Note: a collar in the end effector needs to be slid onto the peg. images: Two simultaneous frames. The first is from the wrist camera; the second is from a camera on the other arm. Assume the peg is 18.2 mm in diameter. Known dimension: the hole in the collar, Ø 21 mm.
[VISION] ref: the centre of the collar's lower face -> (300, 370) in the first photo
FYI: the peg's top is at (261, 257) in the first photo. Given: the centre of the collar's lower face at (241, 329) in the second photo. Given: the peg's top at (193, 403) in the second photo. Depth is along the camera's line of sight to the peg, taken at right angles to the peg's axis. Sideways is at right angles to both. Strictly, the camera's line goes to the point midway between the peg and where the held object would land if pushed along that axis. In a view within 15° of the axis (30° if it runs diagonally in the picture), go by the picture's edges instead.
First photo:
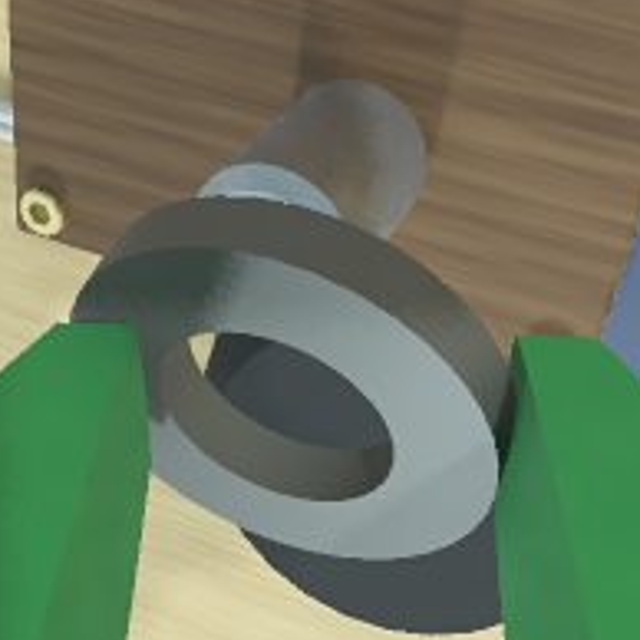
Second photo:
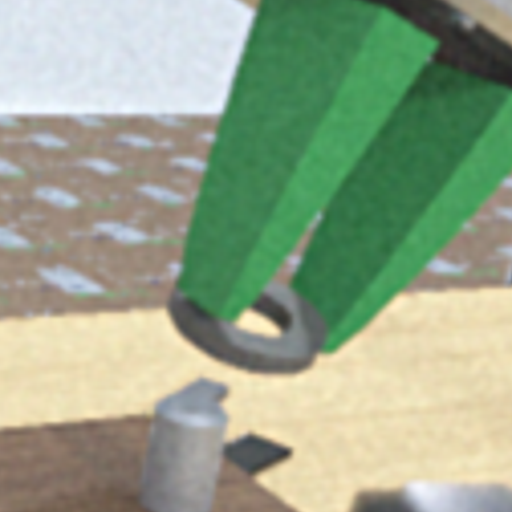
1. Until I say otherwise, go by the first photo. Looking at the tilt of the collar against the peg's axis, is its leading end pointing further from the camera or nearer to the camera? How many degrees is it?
14° nearer

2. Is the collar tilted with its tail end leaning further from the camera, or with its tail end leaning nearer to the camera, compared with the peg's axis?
further

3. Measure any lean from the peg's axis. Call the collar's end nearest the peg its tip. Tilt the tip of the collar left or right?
Right

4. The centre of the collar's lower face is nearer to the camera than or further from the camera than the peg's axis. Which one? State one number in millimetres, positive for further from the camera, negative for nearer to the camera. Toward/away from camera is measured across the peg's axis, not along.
-6.5

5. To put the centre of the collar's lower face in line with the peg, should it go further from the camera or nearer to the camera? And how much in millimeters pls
6.5 mm further

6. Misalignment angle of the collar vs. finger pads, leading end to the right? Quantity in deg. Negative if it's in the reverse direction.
19
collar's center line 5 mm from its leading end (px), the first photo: (278, 413)
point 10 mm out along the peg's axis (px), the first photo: (220, 303)
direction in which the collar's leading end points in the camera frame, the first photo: [0.37, -0.76, 0.54]
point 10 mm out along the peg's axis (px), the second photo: (200, 366)
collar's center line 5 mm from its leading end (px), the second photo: (249, 312)
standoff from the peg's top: 18.2 mm
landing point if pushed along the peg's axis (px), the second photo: (227, 397)
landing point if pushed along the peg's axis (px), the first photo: (368, 275)
